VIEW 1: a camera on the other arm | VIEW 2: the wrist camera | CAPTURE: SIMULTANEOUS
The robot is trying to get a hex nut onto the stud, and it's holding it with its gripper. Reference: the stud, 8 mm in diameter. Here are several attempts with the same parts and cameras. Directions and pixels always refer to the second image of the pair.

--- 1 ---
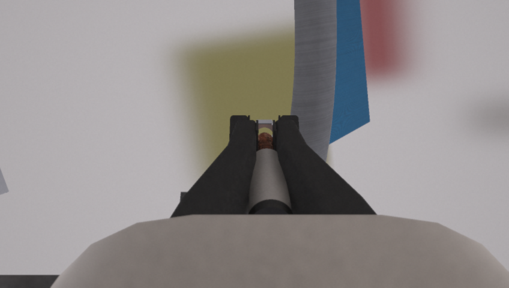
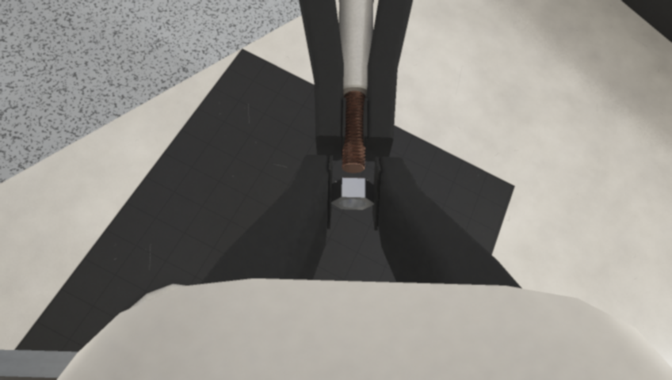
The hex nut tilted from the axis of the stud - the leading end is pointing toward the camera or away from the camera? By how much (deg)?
0°
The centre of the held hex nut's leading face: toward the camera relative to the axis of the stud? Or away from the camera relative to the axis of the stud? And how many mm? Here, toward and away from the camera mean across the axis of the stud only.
0.0 mm
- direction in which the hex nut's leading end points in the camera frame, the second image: [0.03, -0.94, 0.34]

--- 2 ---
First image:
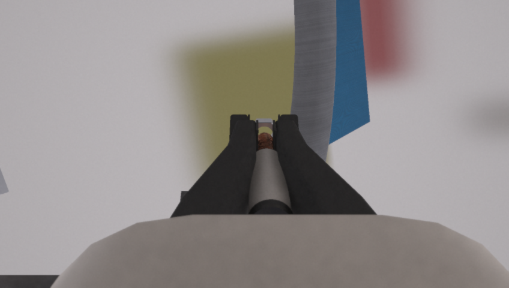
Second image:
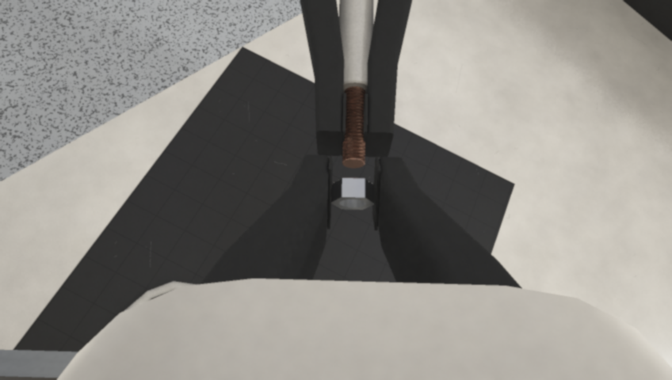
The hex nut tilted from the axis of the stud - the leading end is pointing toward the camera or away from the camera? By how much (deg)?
0°
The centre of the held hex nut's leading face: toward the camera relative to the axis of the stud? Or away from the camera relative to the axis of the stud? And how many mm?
0.0 mm
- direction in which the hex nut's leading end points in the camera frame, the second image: [0.03, -0.94, 0.34]
